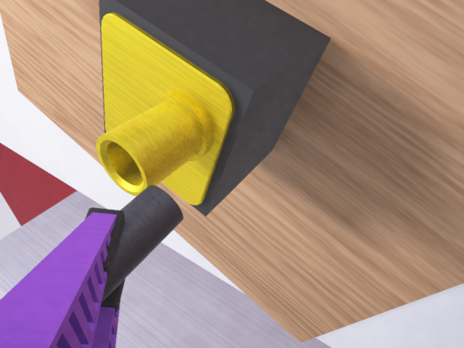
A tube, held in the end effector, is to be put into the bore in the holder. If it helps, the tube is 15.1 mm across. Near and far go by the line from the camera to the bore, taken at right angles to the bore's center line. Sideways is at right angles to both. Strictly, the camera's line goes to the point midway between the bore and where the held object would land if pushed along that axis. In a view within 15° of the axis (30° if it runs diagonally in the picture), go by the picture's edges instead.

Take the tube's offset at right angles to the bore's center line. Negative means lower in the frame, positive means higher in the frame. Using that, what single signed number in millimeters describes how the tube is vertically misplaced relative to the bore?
-17.7 mm
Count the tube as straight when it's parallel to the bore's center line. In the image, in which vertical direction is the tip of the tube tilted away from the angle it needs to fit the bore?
Up
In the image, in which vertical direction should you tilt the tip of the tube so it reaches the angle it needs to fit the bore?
Down
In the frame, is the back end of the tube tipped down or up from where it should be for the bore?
down
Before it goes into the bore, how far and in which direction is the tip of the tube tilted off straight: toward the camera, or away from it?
6.3° toward the camera
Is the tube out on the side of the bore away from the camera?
No
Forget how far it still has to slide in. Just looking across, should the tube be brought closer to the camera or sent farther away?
farther away
